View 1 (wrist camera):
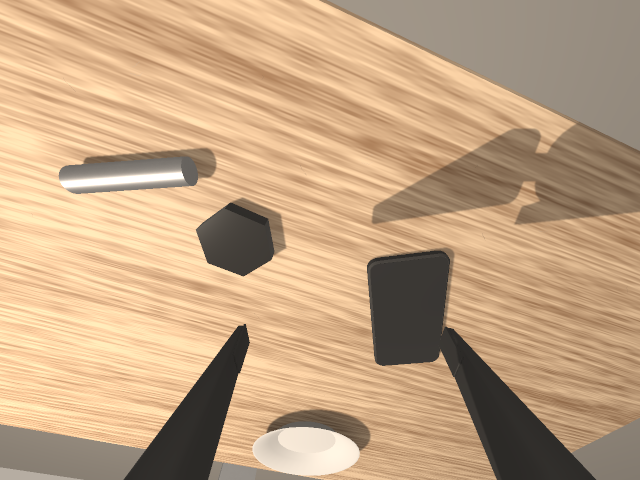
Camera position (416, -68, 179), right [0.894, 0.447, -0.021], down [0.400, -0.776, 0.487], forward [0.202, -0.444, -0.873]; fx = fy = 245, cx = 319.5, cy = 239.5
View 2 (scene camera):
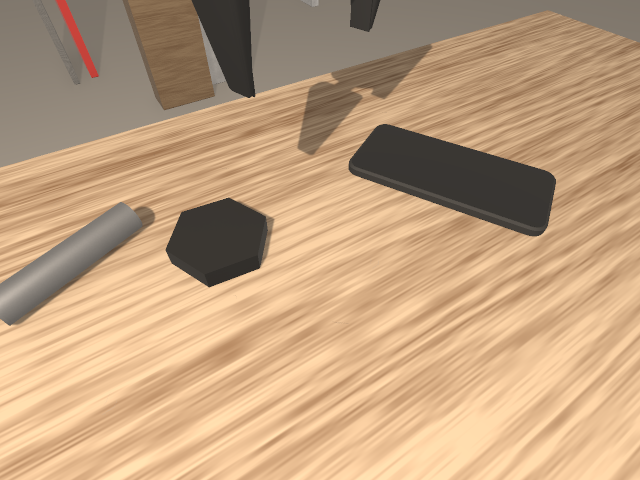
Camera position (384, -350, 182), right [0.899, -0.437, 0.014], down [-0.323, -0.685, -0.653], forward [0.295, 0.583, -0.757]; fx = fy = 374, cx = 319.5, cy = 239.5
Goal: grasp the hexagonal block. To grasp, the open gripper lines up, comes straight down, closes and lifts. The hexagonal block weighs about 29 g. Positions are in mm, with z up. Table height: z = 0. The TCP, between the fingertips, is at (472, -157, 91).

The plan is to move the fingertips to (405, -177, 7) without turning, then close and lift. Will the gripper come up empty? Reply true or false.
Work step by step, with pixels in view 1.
Open fingertips: (190, 235) and (314, 235)
Their height above the table: 7 mm
Way in: clear.
The fingers overlap it by 6 mm from their tips.
Width at the pads: 54 mm
Once gripped, the pads press on it head-on.
Weight: about 29 g
Center of mass: (237, 241), 6 mm horizontally from the middle of where it's gripped
The pads can hold that.
Answer: false
